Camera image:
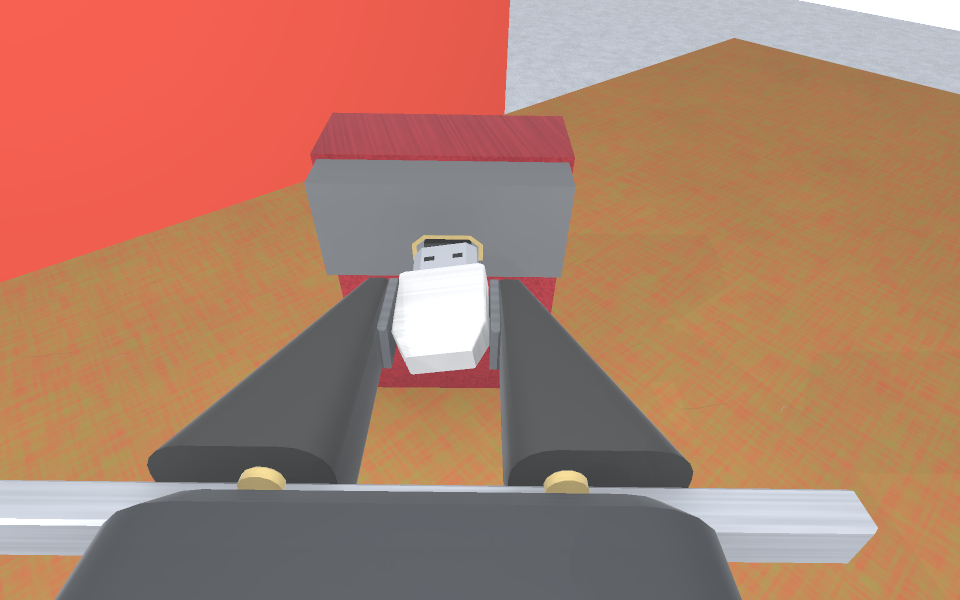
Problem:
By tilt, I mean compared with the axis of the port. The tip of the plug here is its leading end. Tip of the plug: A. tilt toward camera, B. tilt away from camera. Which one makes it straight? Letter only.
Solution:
B
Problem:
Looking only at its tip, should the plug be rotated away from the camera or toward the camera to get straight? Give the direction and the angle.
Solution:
Away from the camera, 3°
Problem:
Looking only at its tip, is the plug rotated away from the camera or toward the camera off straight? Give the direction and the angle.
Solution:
Toward the camera, 3°
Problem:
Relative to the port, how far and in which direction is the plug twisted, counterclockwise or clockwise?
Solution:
It's twisted 9° counterclockwise.
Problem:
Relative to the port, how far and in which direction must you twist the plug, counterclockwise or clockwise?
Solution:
Twist it 9° clockwise.
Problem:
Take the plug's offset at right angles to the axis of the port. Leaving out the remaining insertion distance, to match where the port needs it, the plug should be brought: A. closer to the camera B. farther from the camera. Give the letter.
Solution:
B
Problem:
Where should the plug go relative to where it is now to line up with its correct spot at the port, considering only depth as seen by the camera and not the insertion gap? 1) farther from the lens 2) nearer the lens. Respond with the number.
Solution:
1
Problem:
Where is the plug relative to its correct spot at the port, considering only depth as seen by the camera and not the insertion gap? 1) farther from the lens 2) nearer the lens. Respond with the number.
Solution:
2
